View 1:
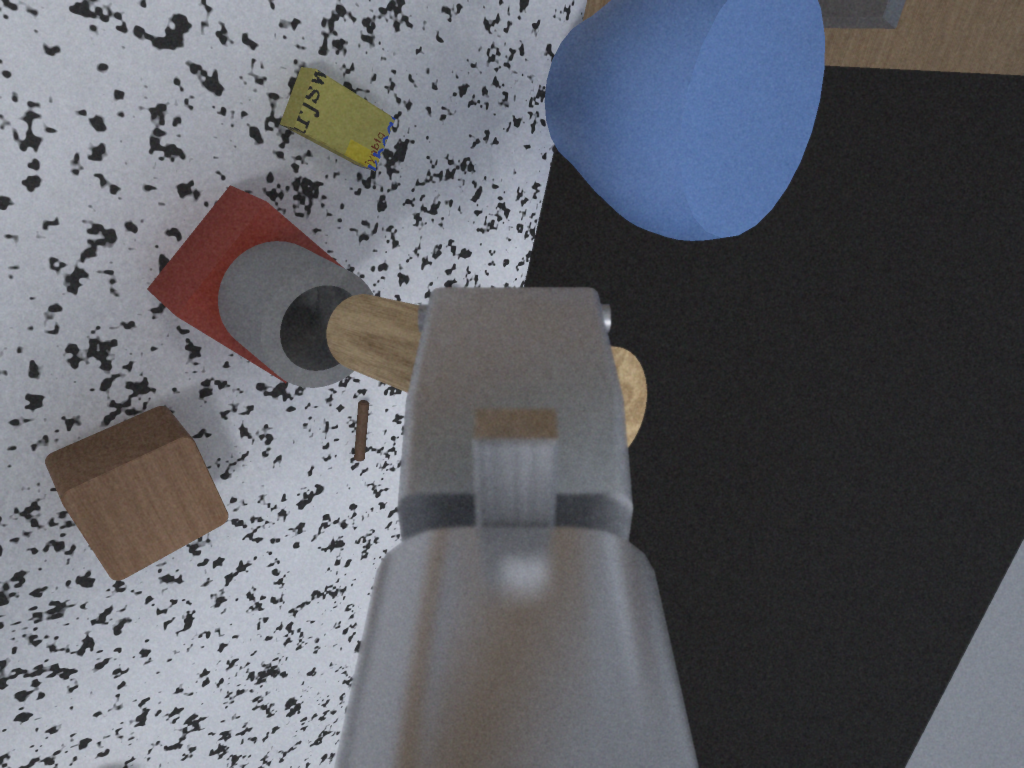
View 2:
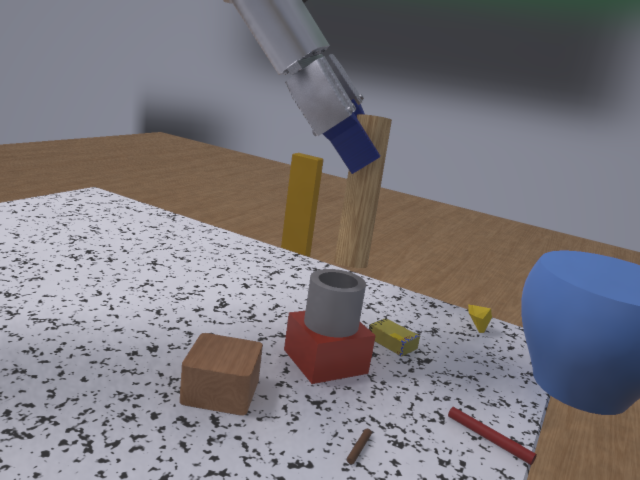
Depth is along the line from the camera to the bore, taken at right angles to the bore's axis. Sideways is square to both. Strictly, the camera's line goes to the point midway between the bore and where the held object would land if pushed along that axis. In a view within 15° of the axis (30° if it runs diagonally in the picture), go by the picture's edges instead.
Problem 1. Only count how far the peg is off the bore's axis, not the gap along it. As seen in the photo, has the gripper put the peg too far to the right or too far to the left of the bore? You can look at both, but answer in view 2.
It has put it too far to the right.
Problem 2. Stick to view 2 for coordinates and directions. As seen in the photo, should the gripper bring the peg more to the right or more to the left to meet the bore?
It should bring it more to the left.
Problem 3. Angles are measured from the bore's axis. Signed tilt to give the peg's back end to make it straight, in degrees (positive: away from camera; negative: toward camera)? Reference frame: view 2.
-11°
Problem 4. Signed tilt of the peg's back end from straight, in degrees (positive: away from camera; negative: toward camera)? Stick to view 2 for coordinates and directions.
+11°
